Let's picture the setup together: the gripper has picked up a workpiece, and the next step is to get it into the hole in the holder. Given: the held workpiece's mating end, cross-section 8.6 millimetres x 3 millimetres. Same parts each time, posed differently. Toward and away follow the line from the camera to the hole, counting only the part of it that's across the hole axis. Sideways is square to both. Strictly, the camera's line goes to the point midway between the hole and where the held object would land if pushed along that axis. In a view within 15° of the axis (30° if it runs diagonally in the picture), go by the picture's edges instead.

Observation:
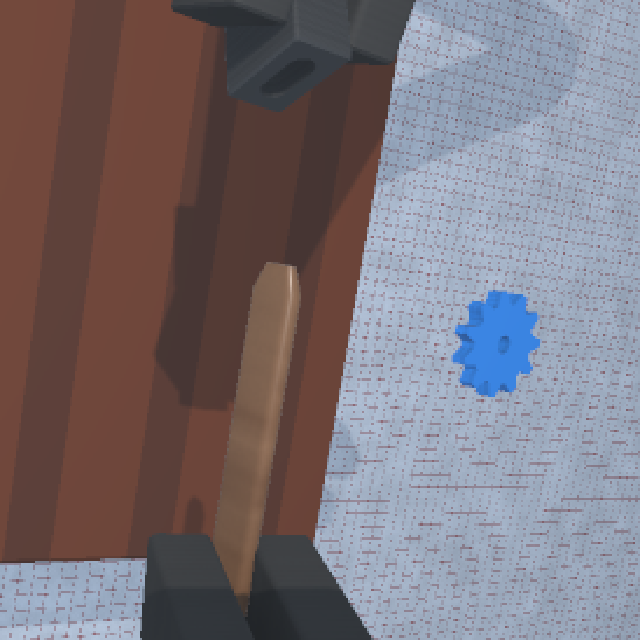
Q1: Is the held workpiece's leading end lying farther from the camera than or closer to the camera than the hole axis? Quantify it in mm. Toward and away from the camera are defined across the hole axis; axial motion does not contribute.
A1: Farther, 3 mm

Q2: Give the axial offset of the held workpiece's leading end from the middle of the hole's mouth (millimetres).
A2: 30 mm

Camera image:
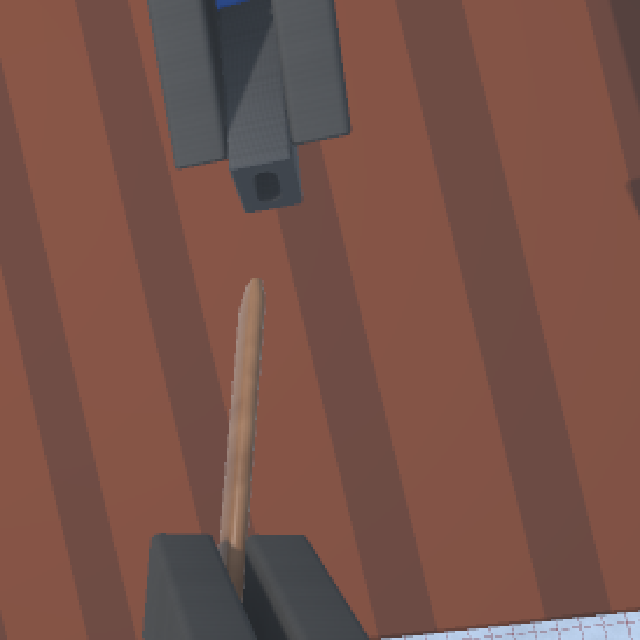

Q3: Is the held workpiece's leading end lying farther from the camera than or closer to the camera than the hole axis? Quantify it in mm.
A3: 0 mm

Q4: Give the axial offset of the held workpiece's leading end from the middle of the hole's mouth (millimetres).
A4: 19 mm

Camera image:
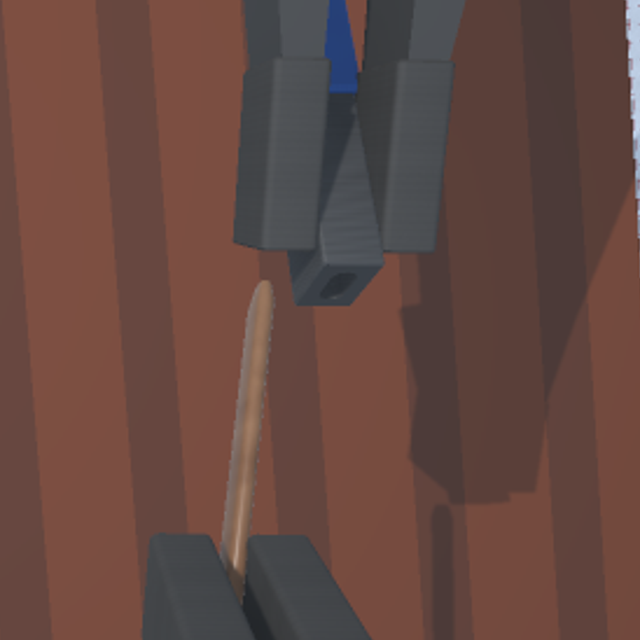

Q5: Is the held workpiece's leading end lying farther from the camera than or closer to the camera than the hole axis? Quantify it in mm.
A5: Closer, 6 mm

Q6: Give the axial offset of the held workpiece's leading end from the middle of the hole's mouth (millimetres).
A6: 1 mm
